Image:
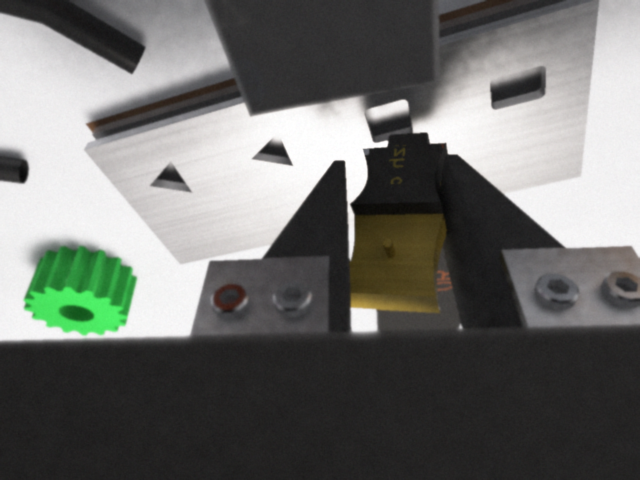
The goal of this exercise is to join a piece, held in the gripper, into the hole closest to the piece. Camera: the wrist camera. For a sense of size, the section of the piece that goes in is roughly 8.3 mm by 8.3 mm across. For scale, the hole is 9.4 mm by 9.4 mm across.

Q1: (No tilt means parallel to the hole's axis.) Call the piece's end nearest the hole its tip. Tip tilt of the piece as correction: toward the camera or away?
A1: As correction, the tip should be tilted 7° away from the camera.
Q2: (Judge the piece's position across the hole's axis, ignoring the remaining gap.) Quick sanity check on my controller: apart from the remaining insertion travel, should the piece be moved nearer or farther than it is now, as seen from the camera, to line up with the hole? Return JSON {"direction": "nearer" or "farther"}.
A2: {"direction": "nearer"}
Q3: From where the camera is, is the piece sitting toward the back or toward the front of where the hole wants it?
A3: back
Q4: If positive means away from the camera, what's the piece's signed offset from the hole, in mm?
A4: +1.9 mm
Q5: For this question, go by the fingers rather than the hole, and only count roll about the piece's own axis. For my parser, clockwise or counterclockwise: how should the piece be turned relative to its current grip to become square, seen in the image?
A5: clockwise
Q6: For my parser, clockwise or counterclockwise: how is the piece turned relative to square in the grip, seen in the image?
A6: counterclockwise
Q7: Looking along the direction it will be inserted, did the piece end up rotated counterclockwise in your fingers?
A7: Yes
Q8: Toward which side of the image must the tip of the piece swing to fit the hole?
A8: Left
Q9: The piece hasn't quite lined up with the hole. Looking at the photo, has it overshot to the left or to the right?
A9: It has overshot to the right.
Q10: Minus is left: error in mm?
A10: 3.7 mm
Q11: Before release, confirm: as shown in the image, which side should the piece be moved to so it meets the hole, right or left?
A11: Left
